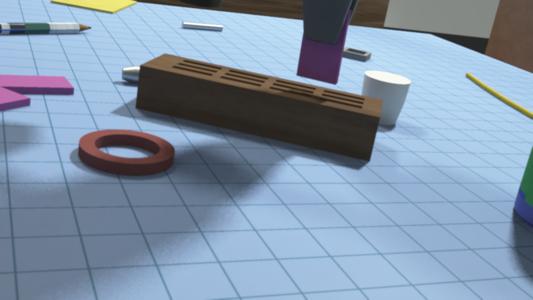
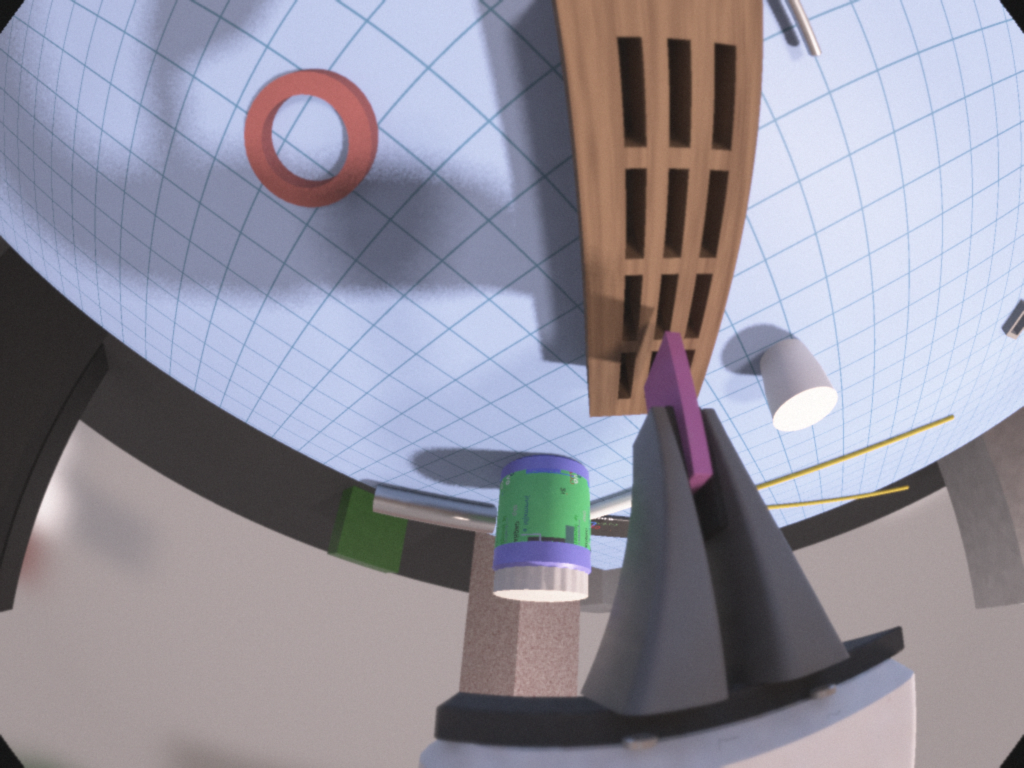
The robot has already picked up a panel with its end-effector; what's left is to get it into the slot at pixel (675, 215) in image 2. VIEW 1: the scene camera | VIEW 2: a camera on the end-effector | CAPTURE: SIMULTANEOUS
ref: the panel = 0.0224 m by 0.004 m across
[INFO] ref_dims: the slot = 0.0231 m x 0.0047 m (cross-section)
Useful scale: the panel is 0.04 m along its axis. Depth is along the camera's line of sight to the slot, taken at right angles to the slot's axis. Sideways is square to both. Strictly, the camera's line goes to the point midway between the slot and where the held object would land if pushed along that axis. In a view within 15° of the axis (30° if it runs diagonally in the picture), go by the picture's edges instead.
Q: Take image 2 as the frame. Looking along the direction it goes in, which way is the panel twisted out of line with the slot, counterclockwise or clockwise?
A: It's twisted 10° clockwise out of line.
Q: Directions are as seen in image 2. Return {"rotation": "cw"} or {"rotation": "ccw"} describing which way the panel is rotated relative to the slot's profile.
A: {"rotation": "cw"}
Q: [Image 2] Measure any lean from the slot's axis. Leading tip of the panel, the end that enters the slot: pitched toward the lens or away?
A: Away
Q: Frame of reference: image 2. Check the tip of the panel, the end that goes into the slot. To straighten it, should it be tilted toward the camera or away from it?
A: Toward the camera
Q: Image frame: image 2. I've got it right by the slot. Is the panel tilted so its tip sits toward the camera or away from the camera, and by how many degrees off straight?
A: Tip away from the camera, 2°
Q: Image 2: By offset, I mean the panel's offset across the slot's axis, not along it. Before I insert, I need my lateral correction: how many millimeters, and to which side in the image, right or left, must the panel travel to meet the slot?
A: 16 mm, right
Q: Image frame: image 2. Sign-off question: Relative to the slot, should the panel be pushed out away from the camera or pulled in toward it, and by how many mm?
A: In toward the camera, 36 mm
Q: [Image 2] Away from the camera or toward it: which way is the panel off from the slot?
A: away
